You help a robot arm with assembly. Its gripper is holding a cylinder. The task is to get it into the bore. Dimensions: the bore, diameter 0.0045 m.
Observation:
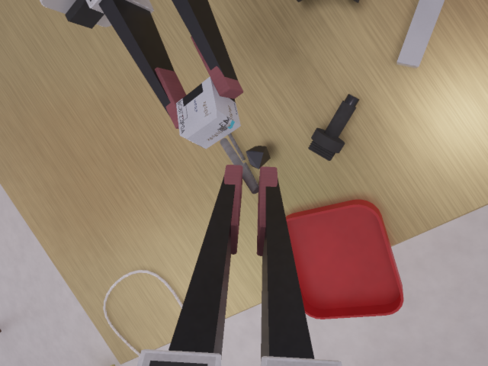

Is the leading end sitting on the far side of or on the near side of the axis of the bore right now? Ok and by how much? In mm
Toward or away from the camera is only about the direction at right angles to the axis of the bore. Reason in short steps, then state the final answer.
Leading end at [223, 140], bore at [223, 128]
Gap along the axis ≈ 13.2 mm
Pushed straight in, it lands at [219, 120]
Its miss has a component of 8.7 px to the near side
Scale that way ≈ 1.21 px/mm
Offset = 8.7 / 1.21 = 7.2 mm
Answer: 7.2 mm to the near side
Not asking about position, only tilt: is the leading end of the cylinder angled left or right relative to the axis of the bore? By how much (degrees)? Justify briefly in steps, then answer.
Leading end at [223, 140]
30 mm back along its center line: [250, 182]
If it were straight, that would be at [233, 193]
The difference has a component of 18.9 px right
At about 2.19 px/mm, that's 18.9 / 2.19 = 8.6 mm
Its tail end leans asin(8.6 / 30) = 17° that way, so its leading end points left
Answer: 17 deg left
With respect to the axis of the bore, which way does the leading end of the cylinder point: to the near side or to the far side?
Far side
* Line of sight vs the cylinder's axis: 48 deg
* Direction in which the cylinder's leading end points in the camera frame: [-0.45, -0.71, 0.53]
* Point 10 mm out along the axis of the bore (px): [226, 143]
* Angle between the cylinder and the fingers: 32 deg
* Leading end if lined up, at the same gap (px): [227, 148]
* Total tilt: 18 deg
